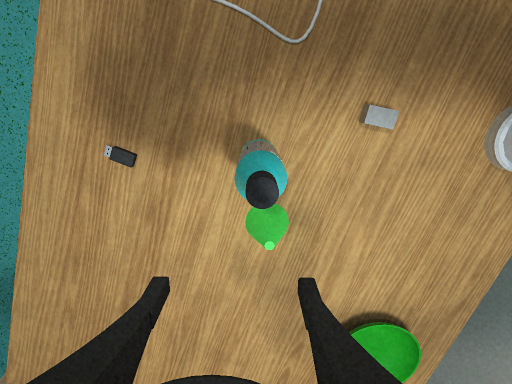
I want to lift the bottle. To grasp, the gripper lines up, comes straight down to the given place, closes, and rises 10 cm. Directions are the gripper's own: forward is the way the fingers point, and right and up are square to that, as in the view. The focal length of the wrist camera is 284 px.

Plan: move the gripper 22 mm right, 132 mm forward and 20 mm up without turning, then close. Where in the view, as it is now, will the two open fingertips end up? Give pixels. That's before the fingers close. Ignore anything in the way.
(229, 183) and (301, 184)

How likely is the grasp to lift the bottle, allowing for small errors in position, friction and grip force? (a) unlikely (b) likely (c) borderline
b

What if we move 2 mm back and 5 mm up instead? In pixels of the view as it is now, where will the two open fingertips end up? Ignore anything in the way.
(168, 277) and (298, 278)
